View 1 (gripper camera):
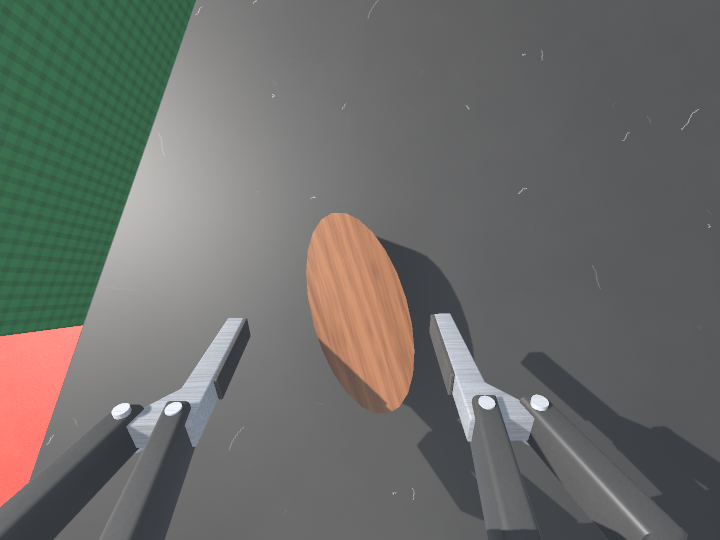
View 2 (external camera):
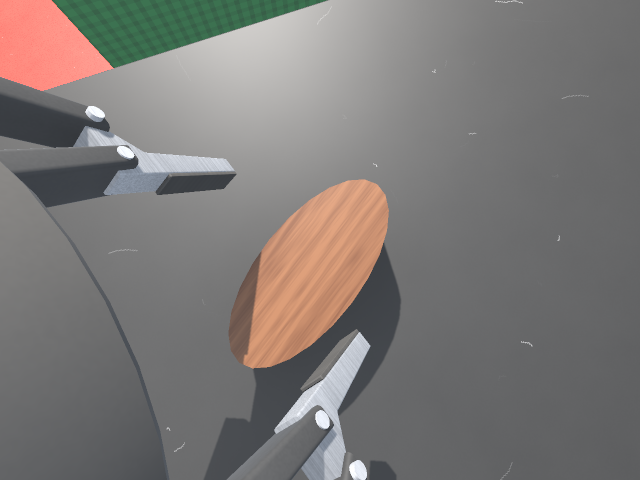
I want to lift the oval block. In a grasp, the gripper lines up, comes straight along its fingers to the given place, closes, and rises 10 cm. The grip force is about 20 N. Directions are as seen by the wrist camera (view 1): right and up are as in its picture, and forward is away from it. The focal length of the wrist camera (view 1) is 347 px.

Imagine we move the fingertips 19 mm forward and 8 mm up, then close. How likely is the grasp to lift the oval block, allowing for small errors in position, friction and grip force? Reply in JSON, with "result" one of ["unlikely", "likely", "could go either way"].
{"result": "could go either way"}
